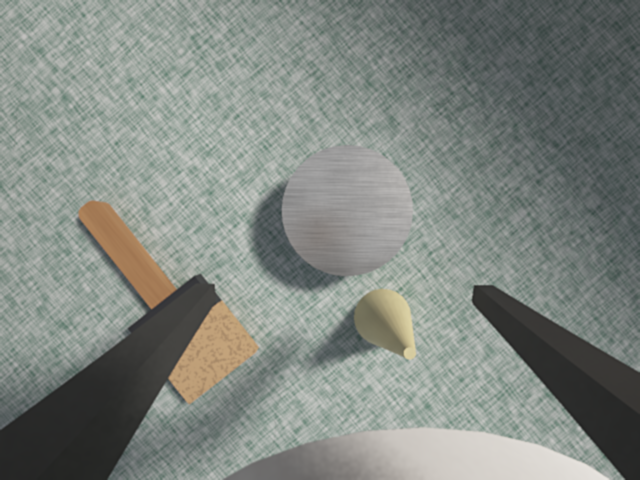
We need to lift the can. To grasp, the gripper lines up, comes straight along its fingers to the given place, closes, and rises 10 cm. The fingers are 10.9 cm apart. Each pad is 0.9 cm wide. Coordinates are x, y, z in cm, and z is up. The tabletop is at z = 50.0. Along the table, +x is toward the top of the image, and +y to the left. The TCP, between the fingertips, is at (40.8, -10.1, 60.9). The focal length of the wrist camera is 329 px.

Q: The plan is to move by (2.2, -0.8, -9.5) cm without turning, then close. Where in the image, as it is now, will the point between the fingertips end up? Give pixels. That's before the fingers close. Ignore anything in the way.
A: (345, 238)

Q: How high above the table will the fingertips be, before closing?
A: 1.4 cm

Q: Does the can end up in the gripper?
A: Yes.

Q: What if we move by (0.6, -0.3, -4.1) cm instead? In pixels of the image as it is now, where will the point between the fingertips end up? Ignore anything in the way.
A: (344, 269)

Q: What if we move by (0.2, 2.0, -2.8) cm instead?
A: (300, 278)
